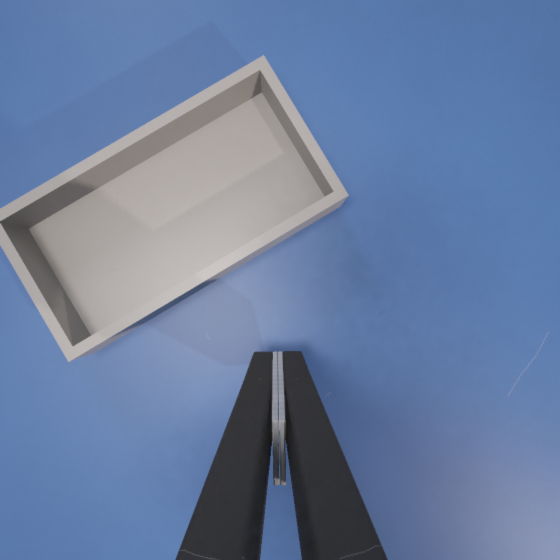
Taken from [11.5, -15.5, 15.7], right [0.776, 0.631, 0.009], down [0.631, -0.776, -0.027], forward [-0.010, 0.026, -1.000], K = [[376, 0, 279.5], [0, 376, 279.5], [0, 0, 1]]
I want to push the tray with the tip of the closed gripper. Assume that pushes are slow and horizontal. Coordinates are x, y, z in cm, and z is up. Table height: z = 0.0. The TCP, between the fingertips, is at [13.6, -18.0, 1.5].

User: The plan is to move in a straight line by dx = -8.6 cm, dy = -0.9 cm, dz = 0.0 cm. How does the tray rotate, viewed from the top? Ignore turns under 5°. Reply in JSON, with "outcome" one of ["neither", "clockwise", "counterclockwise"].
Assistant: {"outcome": "clockwise"}
